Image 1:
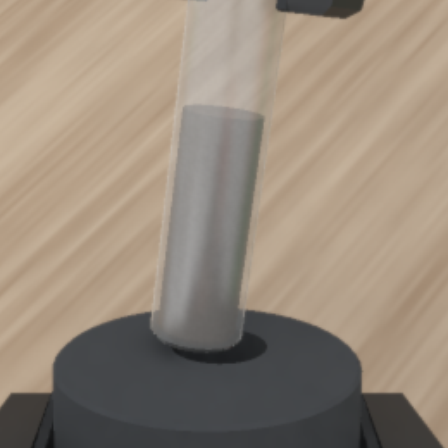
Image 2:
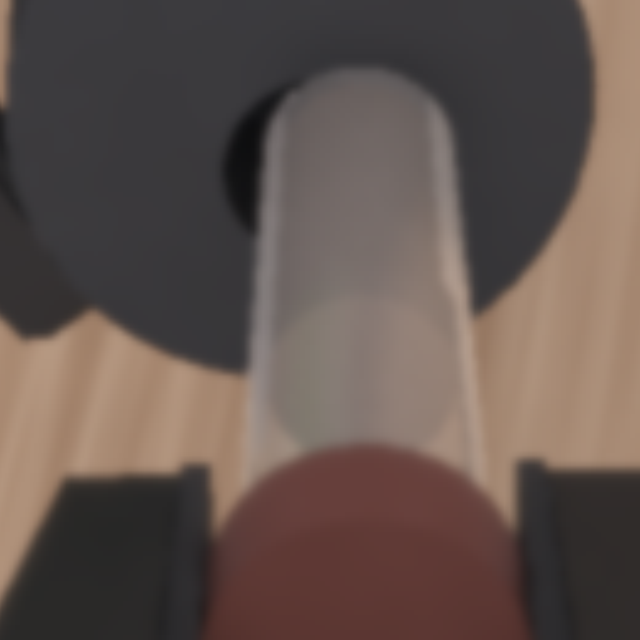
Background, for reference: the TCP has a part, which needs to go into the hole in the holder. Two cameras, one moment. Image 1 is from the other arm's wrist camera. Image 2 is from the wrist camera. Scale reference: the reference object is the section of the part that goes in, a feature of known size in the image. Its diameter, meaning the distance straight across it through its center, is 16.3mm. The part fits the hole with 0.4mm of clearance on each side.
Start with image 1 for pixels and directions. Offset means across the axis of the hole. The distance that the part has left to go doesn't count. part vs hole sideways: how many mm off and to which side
4.2 mm, left
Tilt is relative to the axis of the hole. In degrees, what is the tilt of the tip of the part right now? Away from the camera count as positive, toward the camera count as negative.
+2°
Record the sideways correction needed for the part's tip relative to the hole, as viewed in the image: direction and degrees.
Right, 7°
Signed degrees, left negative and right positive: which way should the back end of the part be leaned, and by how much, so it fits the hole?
-7°
